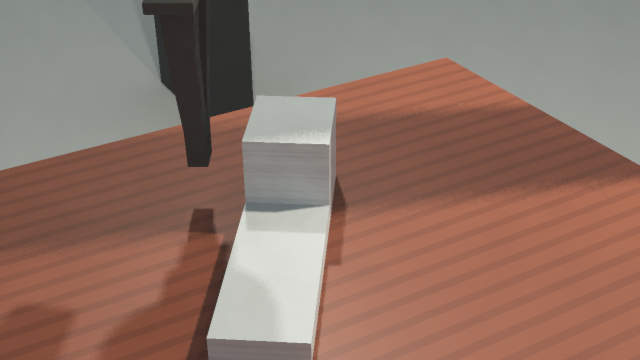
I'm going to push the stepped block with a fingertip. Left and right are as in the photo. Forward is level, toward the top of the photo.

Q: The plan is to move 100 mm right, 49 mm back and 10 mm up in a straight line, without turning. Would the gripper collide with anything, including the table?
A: Yes.
